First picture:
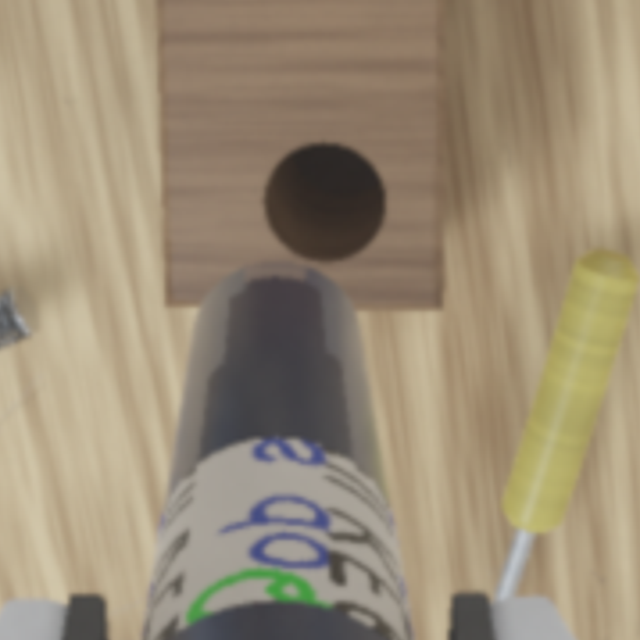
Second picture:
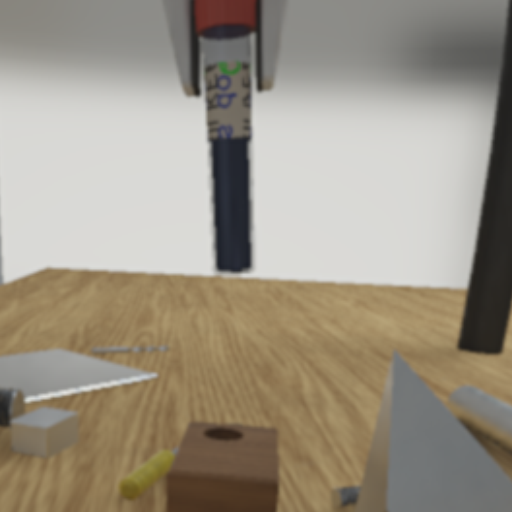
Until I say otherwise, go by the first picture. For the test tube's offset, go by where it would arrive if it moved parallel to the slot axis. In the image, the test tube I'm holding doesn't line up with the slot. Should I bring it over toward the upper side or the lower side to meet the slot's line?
lower
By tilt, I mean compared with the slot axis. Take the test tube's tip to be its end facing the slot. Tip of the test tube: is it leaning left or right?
Left.
